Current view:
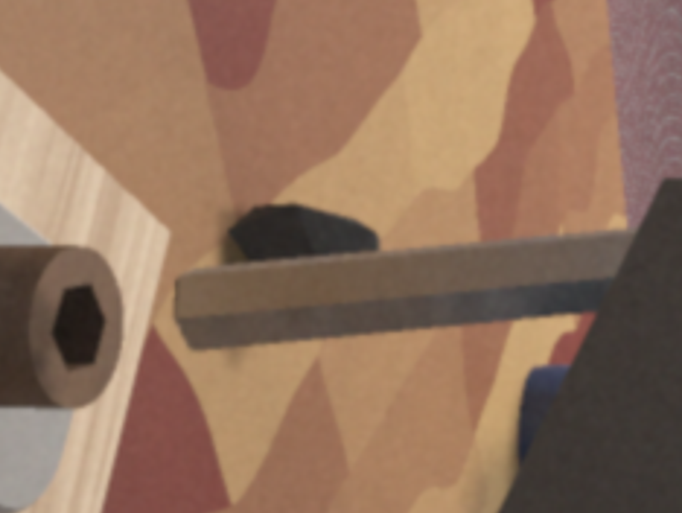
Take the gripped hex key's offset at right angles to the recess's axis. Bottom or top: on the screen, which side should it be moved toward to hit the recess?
bottom
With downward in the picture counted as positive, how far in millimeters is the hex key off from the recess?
-1.7 mm
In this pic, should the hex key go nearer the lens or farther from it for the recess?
Farther
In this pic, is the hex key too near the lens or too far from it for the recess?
Too near
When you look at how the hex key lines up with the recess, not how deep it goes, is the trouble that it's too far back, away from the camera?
No
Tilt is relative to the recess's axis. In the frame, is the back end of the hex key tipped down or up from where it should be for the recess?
up
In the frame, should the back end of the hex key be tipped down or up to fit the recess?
down
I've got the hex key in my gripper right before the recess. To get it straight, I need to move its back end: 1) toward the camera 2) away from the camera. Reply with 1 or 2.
1
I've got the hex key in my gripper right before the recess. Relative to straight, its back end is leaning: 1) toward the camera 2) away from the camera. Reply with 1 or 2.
2
